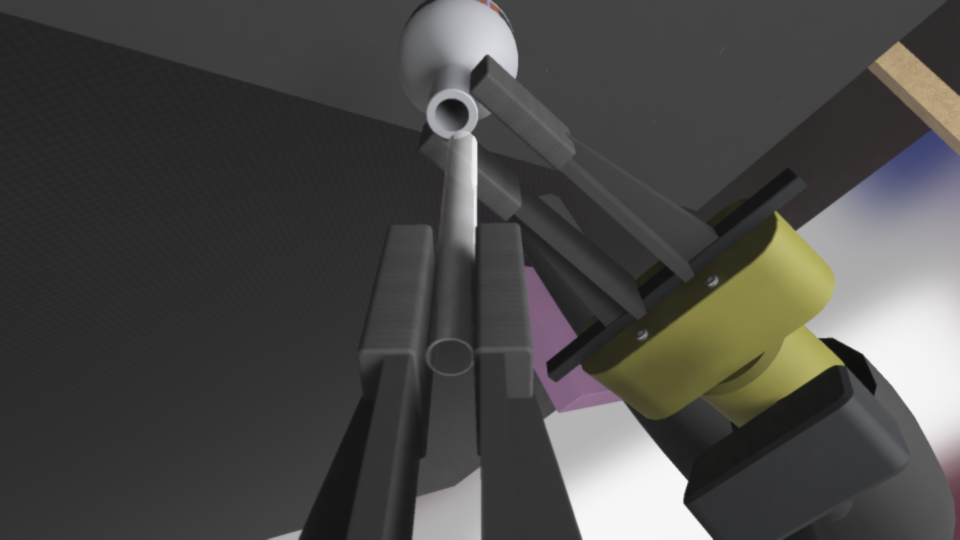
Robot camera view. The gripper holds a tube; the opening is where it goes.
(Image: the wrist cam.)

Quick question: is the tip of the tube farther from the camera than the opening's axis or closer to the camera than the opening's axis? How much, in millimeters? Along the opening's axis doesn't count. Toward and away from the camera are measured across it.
2.6 mm farther

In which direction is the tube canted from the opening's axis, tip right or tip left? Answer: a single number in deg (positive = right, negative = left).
0

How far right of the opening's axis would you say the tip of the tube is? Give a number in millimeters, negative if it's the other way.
4.0

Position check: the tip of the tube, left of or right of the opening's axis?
right

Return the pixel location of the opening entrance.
(452, 115)

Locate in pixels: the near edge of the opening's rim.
(453, 98)

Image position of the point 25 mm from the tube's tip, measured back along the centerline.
(460, 179)

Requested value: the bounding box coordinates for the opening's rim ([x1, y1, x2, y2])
[434, 98, 469, 131]

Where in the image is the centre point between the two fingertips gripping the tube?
(455, 273)

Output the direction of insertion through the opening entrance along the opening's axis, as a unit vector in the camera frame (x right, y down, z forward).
[0.00, -0.54, 0.84]

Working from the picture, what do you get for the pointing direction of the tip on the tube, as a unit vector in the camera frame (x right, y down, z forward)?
[0.00, -0.54, 0.84]

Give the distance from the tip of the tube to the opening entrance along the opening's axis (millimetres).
18.0

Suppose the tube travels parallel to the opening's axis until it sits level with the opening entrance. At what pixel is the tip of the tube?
(463, 123)
